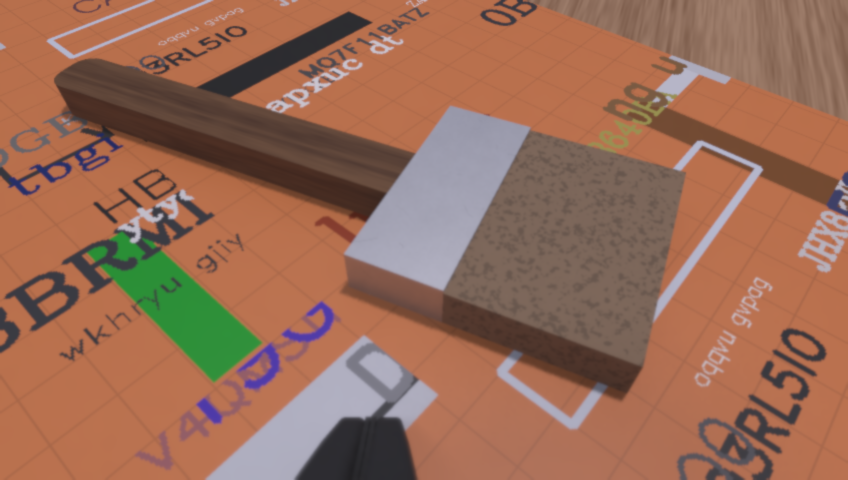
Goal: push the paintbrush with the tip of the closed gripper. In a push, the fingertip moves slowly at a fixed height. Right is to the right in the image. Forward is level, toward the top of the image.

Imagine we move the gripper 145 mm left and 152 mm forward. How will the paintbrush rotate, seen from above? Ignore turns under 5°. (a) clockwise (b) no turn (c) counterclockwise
b
